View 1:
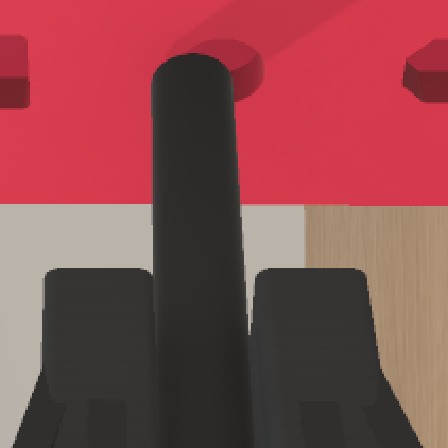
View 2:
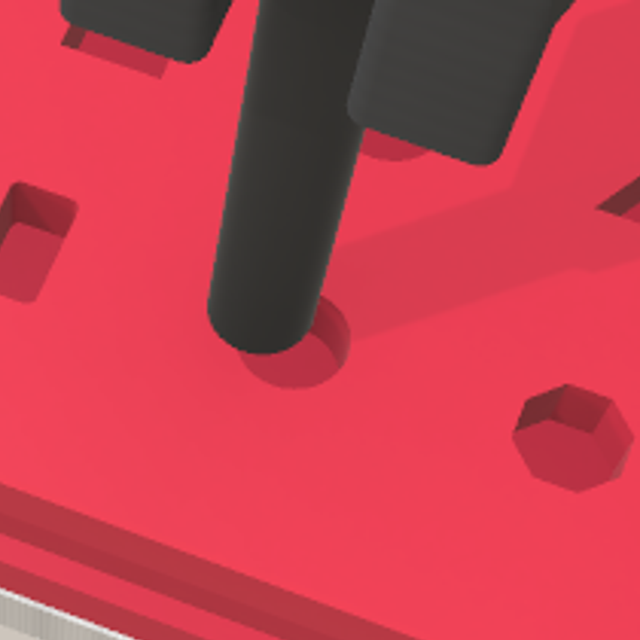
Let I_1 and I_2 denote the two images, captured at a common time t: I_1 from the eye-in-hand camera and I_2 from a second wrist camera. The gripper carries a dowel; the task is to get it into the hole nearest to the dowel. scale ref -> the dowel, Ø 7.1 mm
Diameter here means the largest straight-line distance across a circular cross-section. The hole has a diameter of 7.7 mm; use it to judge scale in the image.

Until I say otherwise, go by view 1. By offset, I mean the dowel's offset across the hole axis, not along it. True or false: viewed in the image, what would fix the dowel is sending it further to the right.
True
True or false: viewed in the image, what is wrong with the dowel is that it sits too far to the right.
False
